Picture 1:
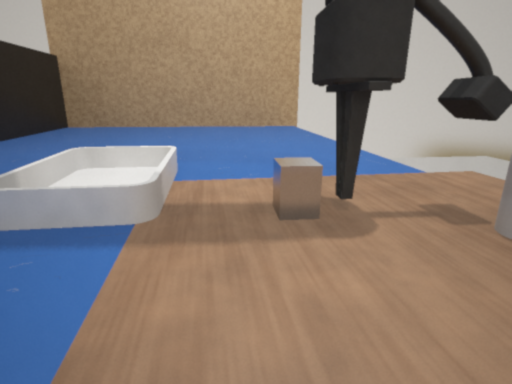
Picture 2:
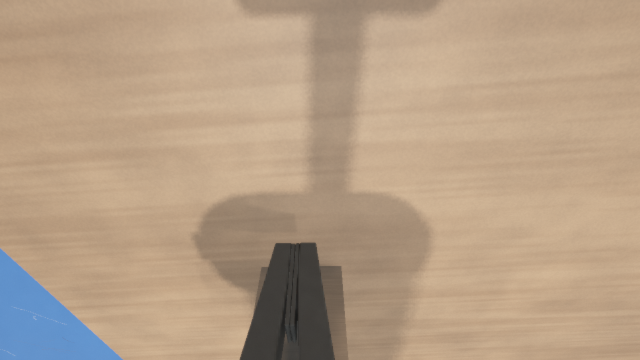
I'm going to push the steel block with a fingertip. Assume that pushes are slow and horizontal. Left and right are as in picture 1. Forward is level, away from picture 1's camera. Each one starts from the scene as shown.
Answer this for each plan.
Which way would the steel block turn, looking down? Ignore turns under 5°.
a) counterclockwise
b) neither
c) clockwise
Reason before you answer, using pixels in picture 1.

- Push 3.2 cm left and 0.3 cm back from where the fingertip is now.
Center of mass: [295, 187]
Path: [343, 196] to [308, 197]
The line of the push goes through the center of mass.
That leaves almost no lever to turn it.
Answer: b

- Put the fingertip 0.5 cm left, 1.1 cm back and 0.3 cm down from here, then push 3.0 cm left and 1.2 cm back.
Center of mass: [295, 187]
Path: [341, 203] to [310, 207]
Looking along the push, its line passes 2.2 cm left of the center of mass.
Pushing on the left turns it clockwise.
Answer: c

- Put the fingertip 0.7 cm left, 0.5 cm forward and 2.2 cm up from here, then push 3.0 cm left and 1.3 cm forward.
Center of mass: [295, 187]
Path: [336, 171] to [300, 168]
Looking along the push, its line passes 2.4 cm right of the center of mass.
Pushing on the right turns it counterclockwise.
Answer: a

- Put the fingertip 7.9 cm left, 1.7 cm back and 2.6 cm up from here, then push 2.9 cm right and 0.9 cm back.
Center of mass: [295, 187]
Path: [257, 172] to [292, 174]
Looking along the push, its line passes 2.3 cm right of the center of mass.
Pushing on the right turns it counterclockwise.
Answer: a

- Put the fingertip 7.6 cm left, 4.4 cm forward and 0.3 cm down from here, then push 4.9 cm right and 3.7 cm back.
Center of mass: [295, 187]
Path: [259, 186] to [312, 197]
Looking along the push, its line passes 2.0 cm left of the center of mass.
Pushing on the left turns it clockwise.
Answer: c

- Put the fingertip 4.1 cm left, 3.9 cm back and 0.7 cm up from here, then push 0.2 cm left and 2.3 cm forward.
Center of mass: [295, 187]
Path: [305, 203] to [298, 194]
The line of the push goes through the center of mass.
That leaves almost no lever to turn it.
Answer: b

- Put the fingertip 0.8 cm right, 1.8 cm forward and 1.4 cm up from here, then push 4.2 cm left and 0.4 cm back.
Center of mass: [295, 187]
Path: [348, 177] to [305, 178]
Looking along the push, its line passes 1.7 cm right of the center of mass.
Pushing on the right turns it counterclockwise.
Answer: a

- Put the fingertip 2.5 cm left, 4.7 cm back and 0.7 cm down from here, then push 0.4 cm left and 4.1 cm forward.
Center of mass: [295, 187]
Path: [326, 223] to [312, 205]
Looking along the push, its line passes 1.5 cm right of the center of mass.
Pushing on the right turns it counterclockwise.
Answer: a
